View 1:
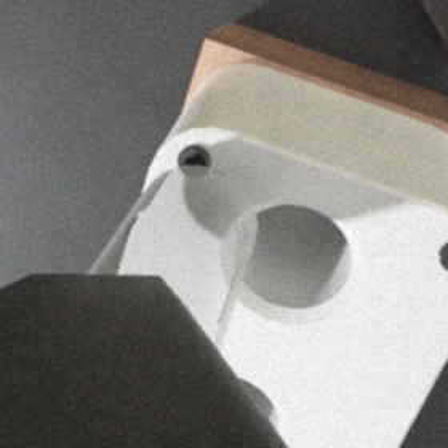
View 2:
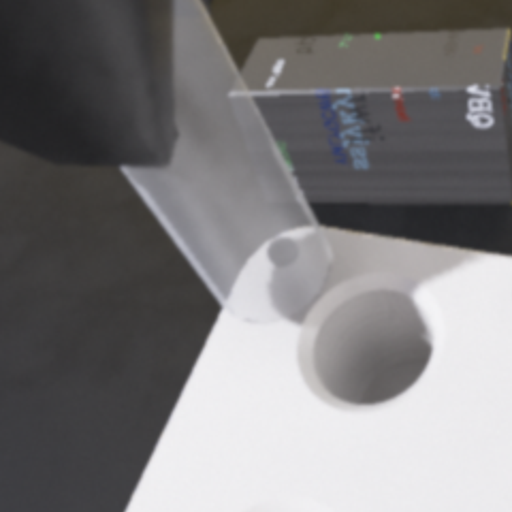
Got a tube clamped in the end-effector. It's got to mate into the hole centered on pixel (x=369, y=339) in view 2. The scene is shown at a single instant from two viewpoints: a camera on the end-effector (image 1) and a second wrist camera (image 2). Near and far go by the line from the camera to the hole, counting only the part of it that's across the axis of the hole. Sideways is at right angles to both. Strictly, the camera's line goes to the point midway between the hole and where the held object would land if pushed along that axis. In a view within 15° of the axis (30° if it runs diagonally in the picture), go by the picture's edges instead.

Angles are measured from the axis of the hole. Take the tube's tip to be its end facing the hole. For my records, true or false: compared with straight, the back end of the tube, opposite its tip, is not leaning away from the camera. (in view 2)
False
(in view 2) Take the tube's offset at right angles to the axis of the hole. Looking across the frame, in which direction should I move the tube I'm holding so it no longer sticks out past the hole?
To the right.
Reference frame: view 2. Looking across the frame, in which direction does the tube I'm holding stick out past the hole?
To the left.
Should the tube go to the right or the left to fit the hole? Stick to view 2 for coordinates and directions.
It should go to the right.
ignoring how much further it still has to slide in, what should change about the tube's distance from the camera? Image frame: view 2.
make it closer
